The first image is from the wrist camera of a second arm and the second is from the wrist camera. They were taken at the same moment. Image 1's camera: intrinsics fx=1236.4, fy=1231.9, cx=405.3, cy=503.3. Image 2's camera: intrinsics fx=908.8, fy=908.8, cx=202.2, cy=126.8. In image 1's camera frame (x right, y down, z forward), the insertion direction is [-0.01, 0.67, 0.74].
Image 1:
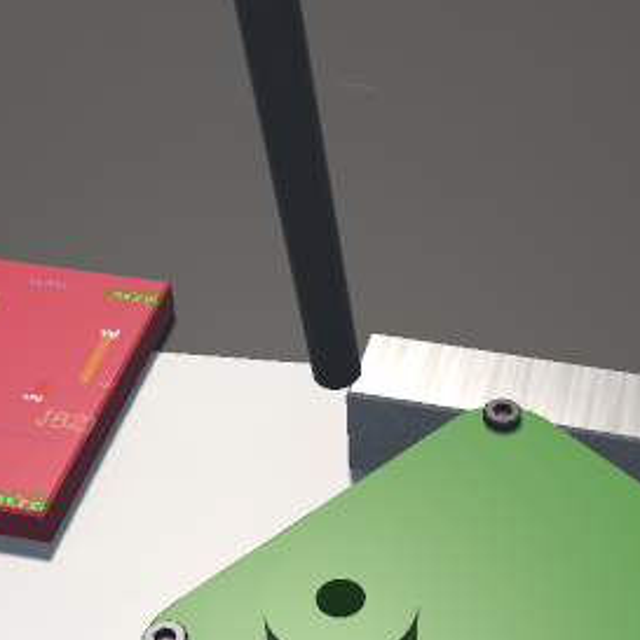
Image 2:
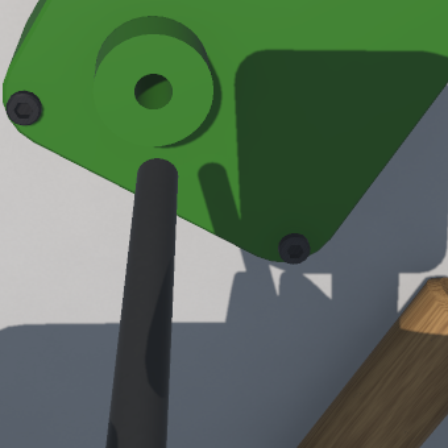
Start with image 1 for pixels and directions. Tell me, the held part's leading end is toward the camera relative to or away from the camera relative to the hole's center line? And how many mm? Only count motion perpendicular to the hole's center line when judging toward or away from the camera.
2 mm away
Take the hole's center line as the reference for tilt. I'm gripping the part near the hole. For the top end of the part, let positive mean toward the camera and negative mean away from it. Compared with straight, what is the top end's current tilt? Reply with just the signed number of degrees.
5
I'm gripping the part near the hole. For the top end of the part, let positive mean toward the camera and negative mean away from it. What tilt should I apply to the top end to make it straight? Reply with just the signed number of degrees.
-5
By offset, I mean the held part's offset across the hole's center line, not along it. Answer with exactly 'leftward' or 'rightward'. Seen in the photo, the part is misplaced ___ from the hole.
rightward
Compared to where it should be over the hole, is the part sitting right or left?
right
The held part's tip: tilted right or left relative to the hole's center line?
Right
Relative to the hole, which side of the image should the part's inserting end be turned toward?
Left
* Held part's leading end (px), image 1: (337, 371)
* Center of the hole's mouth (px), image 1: (340, 598)
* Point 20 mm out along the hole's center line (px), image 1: (335, 487)
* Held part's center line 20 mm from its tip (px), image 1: (308, 221)
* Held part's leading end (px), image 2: (157, 175)
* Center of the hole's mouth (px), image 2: (153, 91)
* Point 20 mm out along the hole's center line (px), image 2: (155, 143)
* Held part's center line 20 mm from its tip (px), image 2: (149, 280)
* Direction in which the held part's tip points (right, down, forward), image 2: [0.00, -0.50, 0.87]
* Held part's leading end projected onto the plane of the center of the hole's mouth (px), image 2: (153, 77)
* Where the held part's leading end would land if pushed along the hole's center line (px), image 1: (346, 583)
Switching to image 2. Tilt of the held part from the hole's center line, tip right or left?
Right
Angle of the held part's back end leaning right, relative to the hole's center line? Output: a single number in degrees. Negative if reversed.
-4
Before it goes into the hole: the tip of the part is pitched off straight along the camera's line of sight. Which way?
Toward the lens
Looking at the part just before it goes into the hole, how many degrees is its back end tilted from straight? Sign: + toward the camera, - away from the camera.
-7°
